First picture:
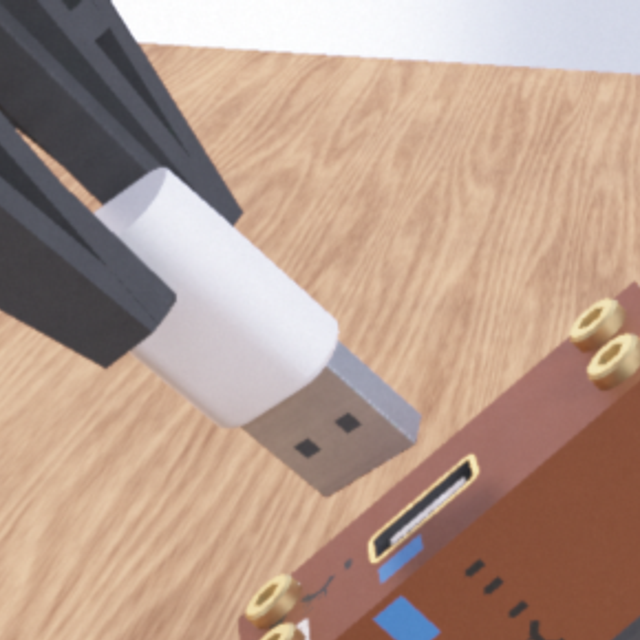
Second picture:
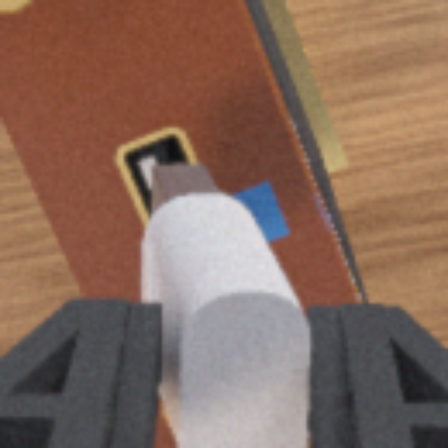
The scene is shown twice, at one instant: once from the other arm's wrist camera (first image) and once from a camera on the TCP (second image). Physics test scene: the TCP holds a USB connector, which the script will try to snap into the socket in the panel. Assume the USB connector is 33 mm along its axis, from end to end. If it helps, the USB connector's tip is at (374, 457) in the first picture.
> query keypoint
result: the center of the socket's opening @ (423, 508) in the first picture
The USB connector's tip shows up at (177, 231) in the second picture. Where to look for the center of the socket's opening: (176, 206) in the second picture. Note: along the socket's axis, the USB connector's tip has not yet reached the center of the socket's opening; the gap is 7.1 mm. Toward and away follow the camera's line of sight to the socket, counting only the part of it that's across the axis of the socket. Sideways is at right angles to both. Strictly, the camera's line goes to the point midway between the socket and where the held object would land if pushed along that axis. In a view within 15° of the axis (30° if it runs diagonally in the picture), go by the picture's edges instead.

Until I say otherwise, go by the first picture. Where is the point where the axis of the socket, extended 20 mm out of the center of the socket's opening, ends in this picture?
(273, 365)
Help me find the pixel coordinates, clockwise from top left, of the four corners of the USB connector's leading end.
(333, 470), (423, 414), (417, 444), (326, 500)
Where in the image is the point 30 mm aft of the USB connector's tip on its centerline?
(128, 245)
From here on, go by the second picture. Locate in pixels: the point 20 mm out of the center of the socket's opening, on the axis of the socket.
(182, 294)
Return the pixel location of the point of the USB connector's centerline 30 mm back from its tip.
(238, 377)
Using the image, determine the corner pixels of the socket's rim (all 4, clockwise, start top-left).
(120, 153), (176, 131), (229, 257), (175, 278)
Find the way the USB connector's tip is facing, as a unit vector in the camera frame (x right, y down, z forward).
[-0.16, -0.36, 0.92]
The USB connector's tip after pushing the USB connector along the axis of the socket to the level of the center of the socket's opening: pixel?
(175, 202)
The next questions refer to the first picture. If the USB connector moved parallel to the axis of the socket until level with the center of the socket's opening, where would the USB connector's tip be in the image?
(425, 506)
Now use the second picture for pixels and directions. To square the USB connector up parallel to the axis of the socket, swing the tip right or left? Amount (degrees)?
Right, 7°
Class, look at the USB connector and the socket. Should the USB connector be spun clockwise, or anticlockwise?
anticlockwise
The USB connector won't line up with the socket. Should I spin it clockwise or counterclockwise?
Spin it 22° counterclockwise.
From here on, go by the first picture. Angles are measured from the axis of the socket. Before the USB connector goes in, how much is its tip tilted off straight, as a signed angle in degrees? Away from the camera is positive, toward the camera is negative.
+6°
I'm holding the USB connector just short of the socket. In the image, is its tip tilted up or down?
Up
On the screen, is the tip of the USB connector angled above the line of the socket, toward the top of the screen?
Yes
